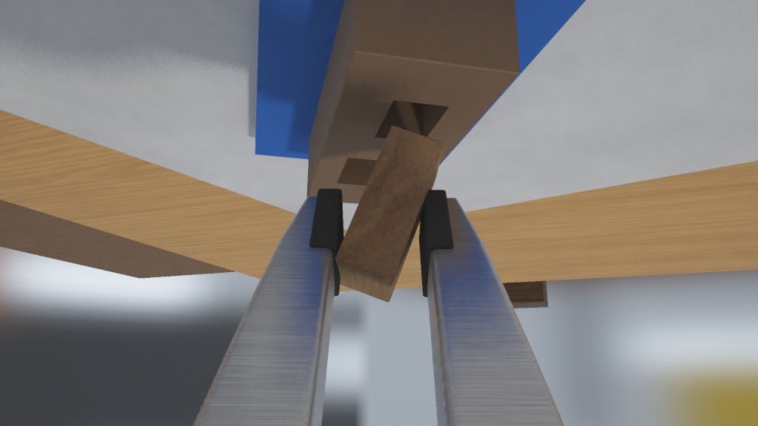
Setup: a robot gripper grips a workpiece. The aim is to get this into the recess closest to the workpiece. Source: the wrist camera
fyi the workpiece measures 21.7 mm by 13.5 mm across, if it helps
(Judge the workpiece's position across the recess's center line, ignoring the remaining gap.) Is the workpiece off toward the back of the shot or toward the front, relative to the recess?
Toward the front
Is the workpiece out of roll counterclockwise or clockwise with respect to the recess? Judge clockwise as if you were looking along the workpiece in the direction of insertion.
counterclockwise
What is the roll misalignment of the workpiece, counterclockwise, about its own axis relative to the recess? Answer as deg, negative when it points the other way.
13
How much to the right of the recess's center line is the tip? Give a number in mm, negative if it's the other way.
1.5
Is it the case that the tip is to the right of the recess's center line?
yes
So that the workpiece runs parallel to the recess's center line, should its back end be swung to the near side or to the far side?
far side
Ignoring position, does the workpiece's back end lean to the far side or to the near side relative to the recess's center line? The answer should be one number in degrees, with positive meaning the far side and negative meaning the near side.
-6
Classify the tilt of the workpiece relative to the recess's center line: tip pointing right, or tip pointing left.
right
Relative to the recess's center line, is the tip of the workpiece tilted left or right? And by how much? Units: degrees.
right, 20 degrees
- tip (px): (415, 153)
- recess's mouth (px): (409, 122)
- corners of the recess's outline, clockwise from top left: (393, 100), (449, 106), (423, 142), (374, 137)
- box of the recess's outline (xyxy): [374, 100, 449, 142]
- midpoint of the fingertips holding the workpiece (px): (381, 215)
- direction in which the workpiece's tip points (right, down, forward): [0.35, -0.87, 0.34]
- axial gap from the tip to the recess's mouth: 10.8 mm
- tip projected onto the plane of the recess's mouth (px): (415, 115)
